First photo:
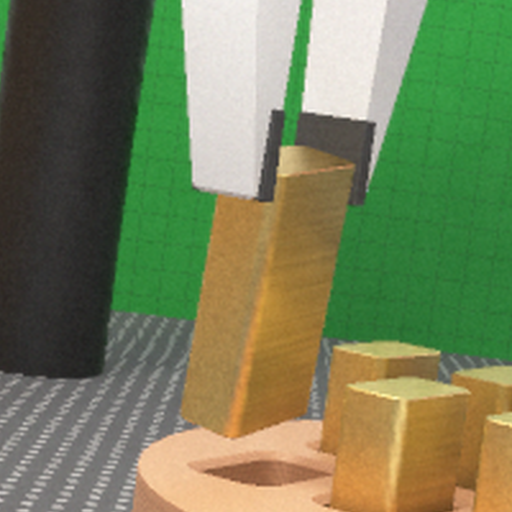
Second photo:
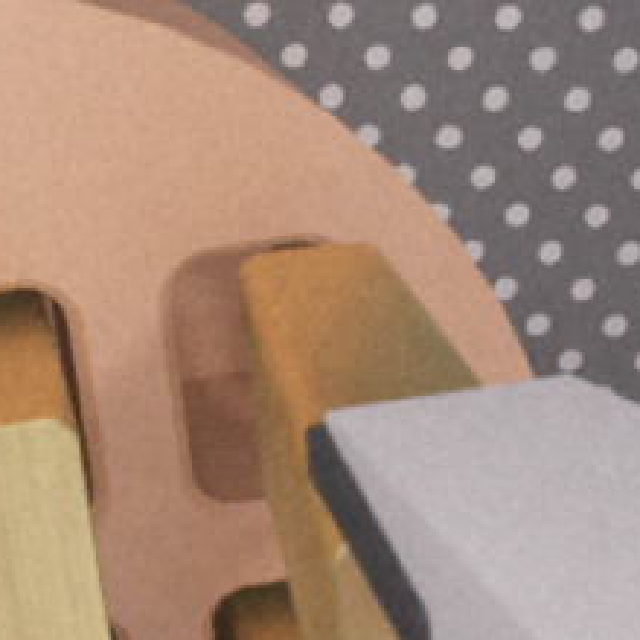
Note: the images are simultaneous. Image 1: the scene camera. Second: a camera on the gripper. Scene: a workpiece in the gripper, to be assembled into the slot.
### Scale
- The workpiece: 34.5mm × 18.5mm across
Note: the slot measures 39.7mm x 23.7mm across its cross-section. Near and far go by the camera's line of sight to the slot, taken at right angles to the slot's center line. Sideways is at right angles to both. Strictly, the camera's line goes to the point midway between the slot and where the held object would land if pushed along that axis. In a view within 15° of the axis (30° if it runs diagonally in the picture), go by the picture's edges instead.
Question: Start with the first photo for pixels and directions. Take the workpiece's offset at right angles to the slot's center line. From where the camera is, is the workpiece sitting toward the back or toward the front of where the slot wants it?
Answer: front
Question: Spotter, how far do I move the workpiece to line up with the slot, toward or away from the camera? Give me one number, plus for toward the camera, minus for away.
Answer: -4.6 mm
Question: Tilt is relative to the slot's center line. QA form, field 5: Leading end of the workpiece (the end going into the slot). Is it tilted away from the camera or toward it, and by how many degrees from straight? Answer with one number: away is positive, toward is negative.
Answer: 11°
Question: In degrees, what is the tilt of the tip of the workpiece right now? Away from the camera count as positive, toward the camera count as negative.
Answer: +11°
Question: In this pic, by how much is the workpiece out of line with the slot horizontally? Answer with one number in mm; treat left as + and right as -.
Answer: +7.6 mm
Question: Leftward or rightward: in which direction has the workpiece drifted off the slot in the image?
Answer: Leftward
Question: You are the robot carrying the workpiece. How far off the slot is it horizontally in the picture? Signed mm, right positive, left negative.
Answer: -7.6 mm
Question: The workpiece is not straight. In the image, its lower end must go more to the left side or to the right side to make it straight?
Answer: right
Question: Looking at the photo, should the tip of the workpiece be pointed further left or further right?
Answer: It should be pointed further right.
